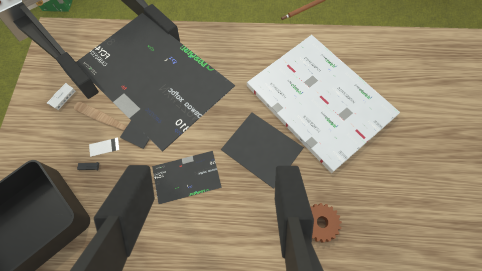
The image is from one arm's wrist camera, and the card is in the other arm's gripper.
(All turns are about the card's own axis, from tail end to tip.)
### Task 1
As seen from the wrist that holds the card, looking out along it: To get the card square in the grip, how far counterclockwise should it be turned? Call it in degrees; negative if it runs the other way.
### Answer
6
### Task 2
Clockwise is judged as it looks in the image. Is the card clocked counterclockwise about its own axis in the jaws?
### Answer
yes
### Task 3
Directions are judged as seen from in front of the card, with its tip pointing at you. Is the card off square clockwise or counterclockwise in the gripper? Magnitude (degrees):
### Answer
counterclockwise, 6°
